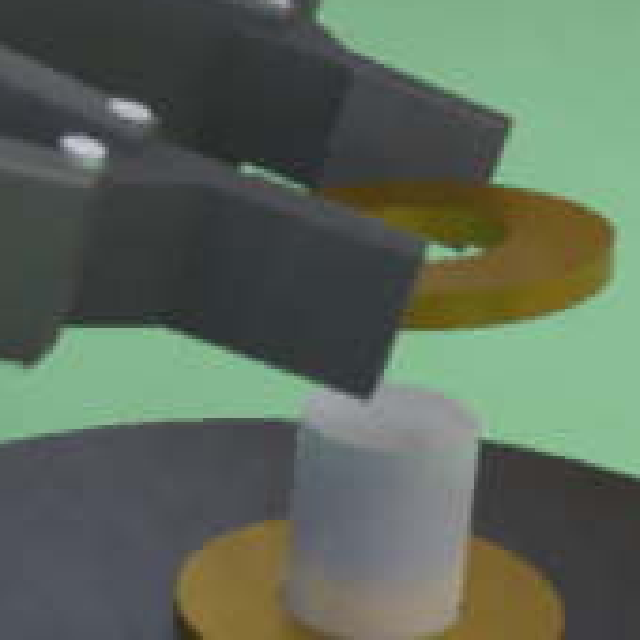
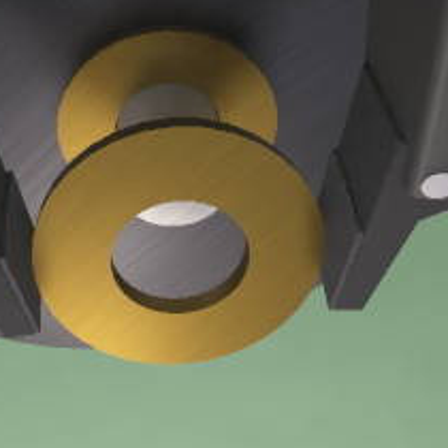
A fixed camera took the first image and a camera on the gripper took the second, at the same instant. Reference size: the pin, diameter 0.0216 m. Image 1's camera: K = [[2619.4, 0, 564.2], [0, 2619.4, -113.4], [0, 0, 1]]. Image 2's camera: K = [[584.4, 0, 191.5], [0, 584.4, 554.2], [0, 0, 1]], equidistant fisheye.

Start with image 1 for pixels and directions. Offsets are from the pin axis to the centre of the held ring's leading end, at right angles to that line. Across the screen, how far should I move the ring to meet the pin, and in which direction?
1.1 mm to the left

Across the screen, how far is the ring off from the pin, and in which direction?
1.1 mm to the right

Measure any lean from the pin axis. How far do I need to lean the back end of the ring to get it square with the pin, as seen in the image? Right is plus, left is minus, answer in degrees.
6°

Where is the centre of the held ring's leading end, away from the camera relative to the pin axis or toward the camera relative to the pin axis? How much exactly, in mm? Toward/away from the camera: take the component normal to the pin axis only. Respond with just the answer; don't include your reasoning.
toward, 1.0 mm

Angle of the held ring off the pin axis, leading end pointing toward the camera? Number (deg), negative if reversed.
2

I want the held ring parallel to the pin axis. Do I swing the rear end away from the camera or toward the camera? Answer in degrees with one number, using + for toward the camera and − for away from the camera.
2
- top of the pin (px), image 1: (390, 416)
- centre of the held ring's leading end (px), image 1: (416, 269)
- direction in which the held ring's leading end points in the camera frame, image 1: [-0.01, 0.99, 0.15]
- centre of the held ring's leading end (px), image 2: (178, 246)
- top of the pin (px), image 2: (175, 181)
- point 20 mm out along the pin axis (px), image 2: (183, 243)
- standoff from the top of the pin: 19.0 mm
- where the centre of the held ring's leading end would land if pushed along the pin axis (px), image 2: (171, 187)
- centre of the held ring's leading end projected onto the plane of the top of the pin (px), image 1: (399, 420)

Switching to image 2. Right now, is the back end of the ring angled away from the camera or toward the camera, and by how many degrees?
Toward the camera, 6 degrees

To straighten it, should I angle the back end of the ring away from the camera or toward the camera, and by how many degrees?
Away from the camera, 6 degrees
